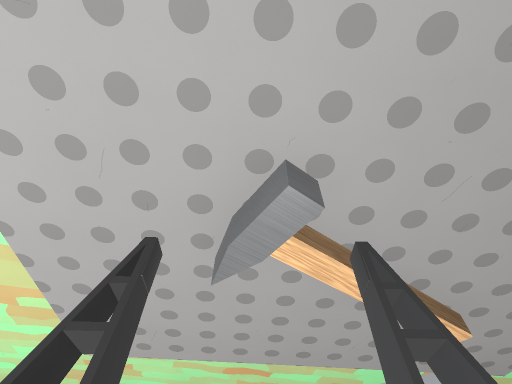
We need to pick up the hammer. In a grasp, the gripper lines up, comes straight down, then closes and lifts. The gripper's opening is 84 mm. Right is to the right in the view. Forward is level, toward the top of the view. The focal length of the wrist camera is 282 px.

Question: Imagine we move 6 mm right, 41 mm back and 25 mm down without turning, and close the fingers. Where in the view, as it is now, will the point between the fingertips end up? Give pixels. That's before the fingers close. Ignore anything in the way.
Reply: (267, 261)

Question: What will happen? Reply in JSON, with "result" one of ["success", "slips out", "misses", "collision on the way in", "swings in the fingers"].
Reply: {"result": "collision on the way in"}

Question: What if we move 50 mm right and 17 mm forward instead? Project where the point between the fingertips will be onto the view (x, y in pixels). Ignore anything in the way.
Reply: (383, 220)

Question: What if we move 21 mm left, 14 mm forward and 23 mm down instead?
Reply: (212, 191)

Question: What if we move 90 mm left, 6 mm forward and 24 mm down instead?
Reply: (74, 200)

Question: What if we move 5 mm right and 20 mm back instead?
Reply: (267, 275)
